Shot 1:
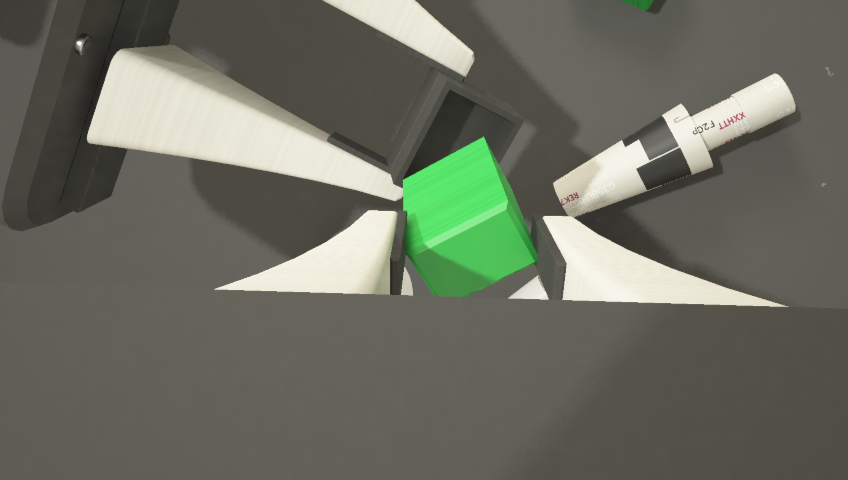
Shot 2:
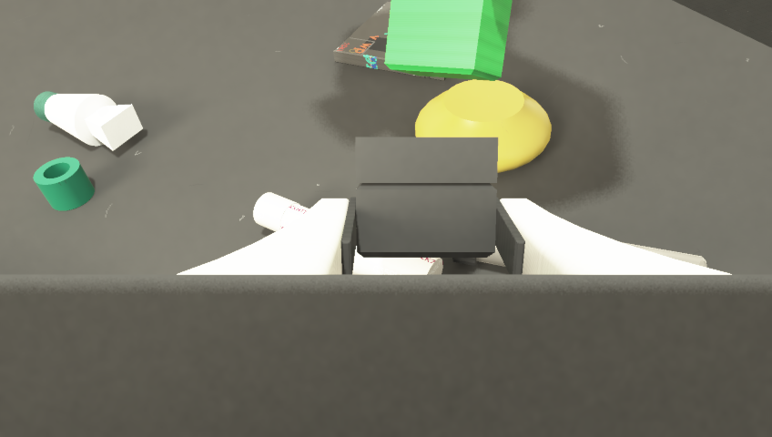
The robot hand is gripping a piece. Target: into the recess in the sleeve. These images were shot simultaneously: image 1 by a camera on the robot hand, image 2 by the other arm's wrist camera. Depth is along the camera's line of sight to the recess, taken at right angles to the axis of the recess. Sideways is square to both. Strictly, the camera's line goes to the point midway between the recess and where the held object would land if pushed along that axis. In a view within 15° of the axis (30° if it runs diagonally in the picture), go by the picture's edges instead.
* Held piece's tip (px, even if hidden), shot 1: (456, 182)
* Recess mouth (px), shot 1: (458, 152)
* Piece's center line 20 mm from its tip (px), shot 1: (466, 224)
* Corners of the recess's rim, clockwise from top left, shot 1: (449, 89), (516, 123), (466, 210), (401, 181)
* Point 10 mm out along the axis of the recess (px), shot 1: (466, 165)
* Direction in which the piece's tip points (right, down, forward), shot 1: [-0.04, -0.49, 0.87]
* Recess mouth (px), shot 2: (423, 137)
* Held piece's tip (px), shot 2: (442, 75)
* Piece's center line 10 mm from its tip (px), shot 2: (448, 24)
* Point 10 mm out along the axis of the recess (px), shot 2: (423, 88)
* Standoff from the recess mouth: 12.6 mm
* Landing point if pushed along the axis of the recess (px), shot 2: (441, 137)
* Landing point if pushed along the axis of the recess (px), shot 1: (447, 164)

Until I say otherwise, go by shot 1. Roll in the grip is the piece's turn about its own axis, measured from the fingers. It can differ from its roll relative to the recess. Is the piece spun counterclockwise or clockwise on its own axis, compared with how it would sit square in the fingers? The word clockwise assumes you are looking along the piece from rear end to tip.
Counterclockwise

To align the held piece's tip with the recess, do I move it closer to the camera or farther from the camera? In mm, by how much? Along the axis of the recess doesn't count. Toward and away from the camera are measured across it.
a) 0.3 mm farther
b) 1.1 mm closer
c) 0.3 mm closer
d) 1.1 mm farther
b

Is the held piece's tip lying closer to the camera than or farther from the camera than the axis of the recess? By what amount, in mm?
1.1 mm farther

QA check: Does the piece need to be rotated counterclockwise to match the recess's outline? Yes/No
Yes

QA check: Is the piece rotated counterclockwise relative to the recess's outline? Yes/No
No

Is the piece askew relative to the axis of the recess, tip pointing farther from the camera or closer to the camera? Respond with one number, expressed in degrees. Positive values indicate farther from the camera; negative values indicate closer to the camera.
-1

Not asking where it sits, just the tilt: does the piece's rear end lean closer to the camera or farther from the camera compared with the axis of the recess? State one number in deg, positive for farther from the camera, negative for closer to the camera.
1

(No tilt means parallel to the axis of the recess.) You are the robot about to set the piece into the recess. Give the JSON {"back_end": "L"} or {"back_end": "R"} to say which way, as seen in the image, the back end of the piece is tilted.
{"back_end": "L"}

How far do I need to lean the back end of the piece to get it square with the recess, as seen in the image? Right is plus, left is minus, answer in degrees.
7°

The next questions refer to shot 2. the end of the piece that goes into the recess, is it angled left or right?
left

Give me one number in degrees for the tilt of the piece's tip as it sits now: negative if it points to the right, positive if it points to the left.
+6°
